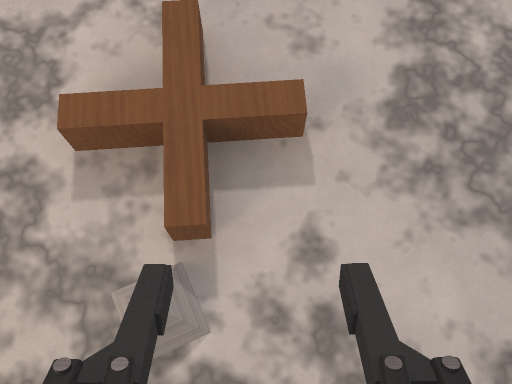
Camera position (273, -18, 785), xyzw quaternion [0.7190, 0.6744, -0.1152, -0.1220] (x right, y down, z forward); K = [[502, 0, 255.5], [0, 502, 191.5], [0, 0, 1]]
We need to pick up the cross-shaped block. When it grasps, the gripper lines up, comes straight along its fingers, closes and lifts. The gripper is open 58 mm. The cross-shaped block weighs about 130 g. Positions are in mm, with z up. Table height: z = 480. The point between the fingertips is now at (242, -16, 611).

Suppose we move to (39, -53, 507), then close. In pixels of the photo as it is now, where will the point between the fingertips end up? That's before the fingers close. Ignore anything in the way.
(182, 5)

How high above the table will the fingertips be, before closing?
27 mm

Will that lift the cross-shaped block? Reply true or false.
true

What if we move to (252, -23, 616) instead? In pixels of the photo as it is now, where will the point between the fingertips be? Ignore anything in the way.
(236, 303)

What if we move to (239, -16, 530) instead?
(255, 296)

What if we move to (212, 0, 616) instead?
(295, 186)

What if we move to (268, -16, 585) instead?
(260, 354)
